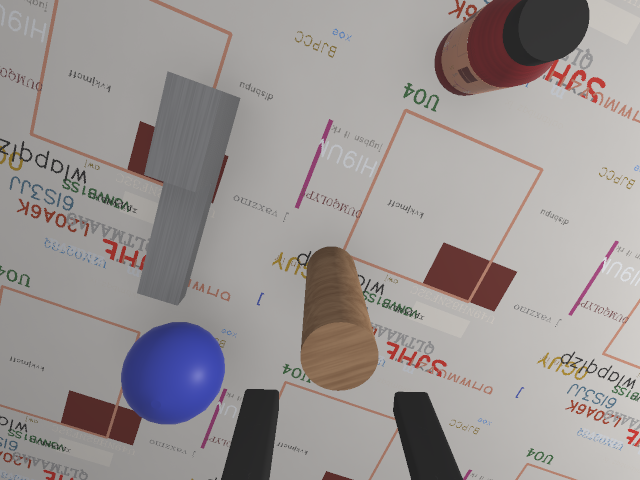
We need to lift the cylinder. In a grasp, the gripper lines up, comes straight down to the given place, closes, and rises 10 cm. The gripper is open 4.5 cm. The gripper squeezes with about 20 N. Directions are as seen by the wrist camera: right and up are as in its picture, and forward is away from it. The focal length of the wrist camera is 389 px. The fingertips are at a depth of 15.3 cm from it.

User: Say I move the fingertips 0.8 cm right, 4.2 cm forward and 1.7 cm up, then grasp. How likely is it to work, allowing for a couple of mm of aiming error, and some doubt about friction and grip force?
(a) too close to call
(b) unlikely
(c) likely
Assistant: a

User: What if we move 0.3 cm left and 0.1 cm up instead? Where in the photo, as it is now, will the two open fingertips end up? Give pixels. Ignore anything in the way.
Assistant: (270, 398) and (385, 400)

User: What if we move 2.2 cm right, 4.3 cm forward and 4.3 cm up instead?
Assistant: (332, 279) and (421, 281)

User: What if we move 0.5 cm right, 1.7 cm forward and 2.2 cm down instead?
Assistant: (295, 434) and (398, 436)

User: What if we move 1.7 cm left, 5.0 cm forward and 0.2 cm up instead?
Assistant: (256, 355) and (342, 357)

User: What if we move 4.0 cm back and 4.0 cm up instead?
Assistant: (264, 320) and (420, 323)

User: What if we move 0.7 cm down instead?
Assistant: (279, 418) and (393, 420)
